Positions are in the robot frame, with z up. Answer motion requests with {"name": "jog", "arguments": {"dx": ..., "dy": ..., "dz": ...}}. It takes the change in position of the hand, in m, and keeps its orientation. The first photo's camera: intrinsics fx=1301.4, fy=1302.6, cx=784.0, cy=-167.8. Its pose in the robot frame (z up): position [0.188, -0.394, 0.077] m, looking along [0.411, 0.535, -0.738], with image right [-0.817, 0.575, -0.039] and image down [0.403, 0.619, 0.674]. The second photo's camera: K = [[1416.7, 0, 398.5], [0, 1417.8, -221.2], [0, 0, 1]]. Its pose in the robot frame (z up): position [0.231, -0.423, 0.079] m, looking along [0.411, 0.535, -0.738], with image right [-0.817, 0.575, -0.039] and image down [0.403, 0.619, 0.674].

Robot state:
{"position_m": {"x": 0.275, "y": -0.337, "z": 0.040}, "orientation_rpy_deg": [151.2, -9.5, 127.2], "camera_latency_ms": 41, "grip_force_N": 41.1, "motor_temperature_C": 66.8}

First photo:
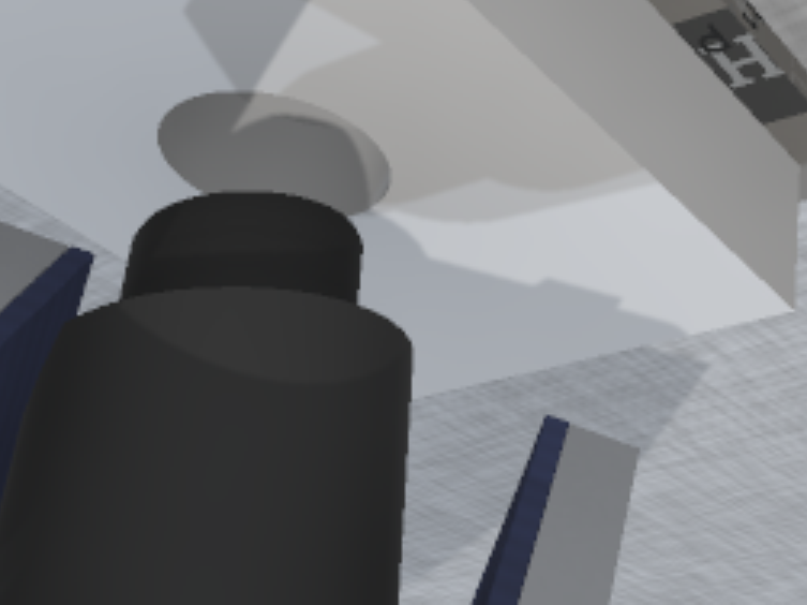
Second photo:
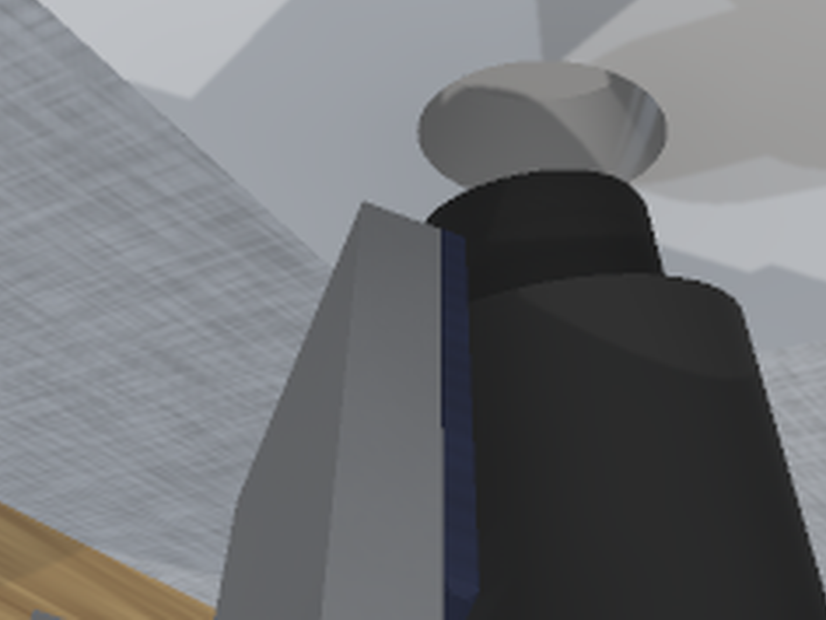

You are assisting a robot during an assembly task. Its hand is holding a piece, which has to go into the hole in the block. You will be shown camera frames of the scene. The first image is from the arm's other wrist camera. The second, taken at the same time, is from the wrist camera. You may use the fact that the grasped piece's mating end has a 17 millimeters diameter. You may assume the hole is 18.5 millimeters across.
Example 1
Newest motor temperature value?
66.8 C
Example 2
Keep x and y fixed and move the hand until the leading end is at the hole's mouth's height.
{"name": "jog", "arguments": {"dx": 0.000, "dy": 0.000, "dz": -0.006}}
